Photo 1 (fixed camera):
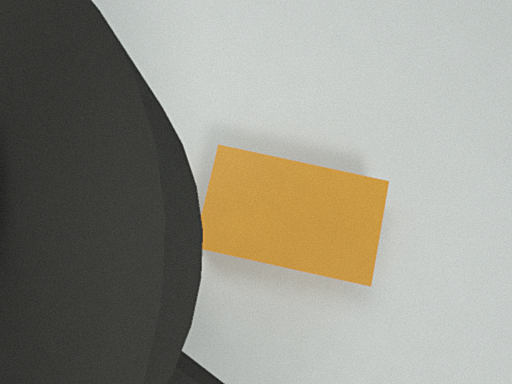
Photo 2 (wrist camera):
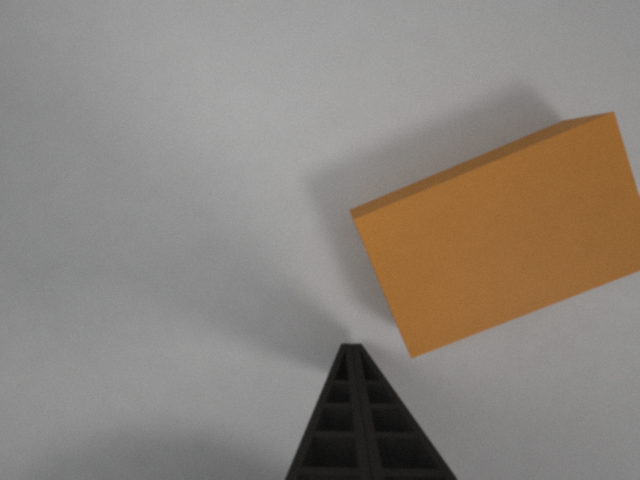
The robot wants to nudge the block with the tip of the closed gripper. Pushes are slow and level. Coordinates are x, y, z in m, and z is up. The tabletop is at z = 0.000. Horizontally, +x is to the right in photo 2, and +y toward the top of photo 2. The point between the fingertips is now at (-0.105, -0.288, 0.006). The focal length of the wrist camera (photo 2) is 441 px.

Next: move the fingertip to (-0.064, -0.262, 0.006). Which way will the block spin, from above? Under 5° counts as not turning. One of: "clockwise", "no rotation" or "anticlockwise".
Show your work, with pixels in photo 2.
The push goes from (350, 365) to (471, 295).
In photo 2, it goes mostly right.
The center of mass is at (490, 234). Projected to the push's height, it's at (483, 230).
The push's line passes below the center of mass.
Pushing right, below the center of mass, turns it counterclockwise.
Answer: anticlockwise
